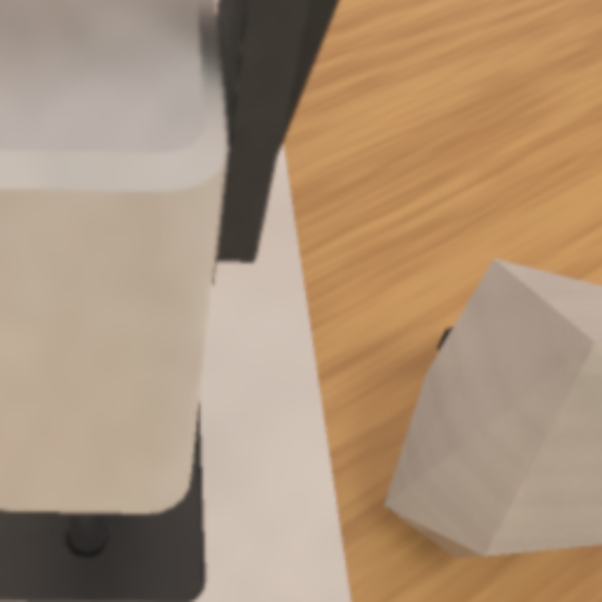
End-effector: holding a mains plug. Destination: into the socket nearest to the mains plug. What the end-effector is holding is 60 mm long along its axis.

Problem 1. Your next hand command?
It's lined up and straight, so slide it straight in.

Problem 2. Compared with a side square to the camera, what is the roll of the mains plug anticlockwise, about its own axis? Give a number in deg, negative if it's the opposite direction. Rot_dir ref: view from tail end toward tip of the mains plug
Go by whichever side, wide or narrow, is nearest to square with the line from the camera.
-6

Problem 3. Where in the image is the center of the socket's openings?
x=90, y=473

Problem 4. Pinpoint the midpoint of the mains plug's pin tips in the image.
x=92, y=473

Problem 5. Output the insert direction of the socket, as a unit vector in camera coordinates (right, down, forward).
[-0.02, 0.60, 0.80]

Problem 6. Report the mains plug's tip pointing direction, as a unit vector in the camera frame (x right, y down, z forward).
[-0.02, 0.60, 0.80]

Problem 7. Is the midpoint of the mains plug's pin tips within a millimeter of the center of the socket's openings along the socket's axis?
Yes

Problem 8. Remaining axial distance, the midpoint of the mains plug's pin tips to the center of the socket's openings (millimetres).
0.2 mm

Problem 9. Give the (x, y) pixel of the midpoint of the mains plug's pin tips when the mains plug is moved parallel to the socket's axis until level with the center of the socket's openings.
x=92, y=474

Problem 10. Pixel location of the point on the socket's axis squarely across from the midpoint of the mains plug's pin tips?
x=90, y=473
